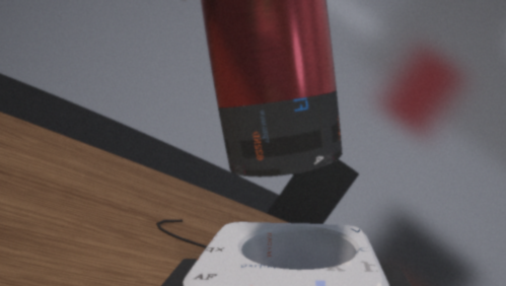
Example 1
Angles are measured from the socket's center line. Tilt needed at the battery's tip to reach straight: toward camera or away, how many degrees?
Toward, 9°
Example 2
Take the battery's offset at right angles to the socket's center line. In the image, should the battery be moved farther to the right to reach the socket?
Yes
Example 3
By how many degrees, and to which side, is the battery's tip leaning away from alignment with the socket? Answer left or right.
8 degrees, right
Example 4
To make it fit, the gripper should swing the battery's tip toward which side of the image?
Left
